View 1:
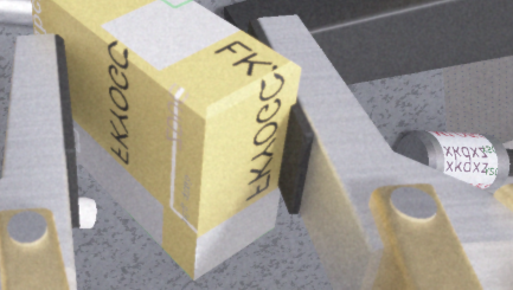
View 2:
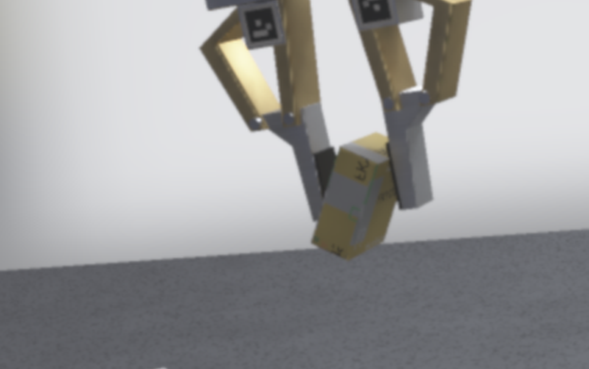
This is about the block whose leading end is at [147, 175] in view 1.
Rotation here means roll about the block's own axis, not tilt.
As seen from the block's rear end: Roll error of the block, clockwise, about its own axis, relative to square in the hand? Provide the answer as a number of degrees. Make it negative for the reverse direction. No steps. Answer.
-30.9
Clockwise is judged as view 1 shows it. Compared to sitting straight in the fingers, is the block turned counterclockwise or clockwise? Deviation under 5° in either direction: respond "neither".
Counterclockwise
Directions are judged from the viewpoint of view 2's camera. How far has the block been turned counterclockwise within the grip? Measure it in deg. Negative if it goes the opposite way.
-30.9
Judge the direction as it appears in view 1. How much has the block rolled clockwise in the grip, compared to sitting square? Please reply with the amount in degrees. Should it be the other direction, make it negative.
-30.9
